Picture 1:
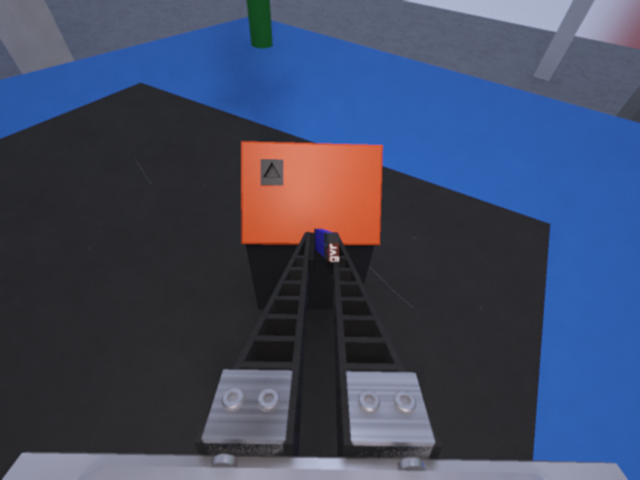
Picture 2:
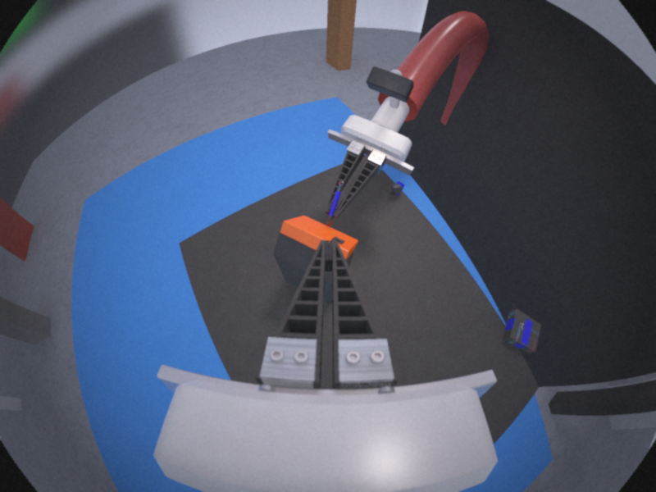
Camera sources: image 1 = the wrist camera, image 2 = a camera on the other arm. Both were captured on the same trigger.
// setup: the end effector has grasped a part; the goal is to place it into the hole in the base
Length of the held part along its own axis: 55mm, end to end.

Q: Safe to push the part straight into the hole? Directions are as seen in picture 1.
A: No. Swing the part's tail end 4.1° left, pivoting on its tip. Move the part 23.4 mm left and 34.4 mm toward the top of the picture. Then slide it straight in.
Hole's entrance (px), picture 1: (271, 172)
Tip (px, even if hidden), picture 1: (316, 237)
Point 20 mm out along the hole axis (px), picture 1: (267, 166)
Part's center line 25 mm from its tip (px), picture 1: (322, 241)
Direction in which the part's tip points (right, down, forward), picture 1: [-0.13, -0.08, 0.99]
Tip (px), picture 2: (328, 225)
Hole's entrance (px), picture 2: (338, 239)
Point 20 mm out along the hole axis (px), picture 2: (345, 222)
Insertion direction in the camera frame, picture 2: [-0.36, 0.88, 0.32]
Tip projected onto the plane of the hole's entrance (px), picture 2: (328, 226)
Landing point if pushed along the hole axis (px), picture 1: (316, 237)
